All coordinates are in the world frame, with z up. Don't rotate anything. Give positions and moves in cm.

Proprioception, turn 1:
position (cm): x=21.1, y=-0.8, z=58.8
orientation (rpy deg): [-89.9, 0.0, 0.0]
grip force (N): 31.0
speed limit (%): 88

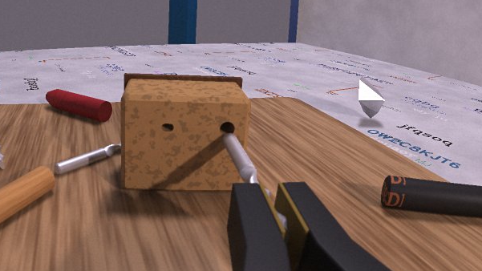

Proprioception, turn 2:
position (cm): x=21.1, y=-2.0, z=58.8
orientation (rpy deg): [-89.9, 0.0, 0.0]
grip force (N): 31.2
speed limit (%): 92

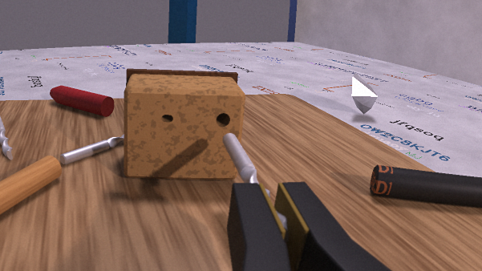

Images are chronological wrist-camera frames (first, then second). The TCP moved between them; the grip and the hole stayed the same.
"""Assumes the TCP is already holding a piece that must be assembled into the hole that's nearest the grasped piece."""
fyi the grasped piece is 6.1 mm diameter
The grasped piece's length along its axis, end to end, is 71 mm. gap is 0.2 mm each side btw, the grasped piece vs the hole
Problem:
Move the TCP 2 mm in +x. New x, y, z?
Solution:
x=21.3, y=-2.0, z=58.8
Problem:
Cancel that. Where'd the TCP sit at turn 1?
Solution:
x=21.1, y=-0.8, z=58.8
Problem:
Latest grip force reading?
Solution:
31.2 N
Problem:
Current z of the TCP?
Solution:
58.8 cm
